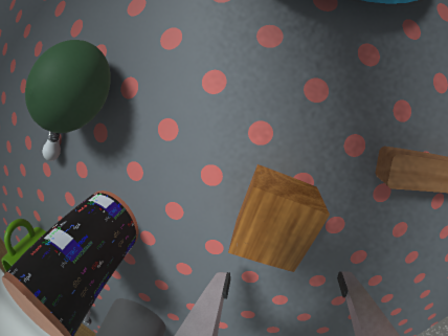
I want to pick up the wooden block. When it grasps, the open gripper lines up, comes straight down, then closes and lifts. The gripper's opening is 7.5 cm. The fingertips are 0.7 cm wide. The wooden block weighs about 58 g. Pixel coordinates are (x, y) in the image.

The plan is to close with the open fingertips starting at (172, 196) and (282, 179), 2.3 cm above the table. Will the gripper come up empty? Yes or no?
Yes
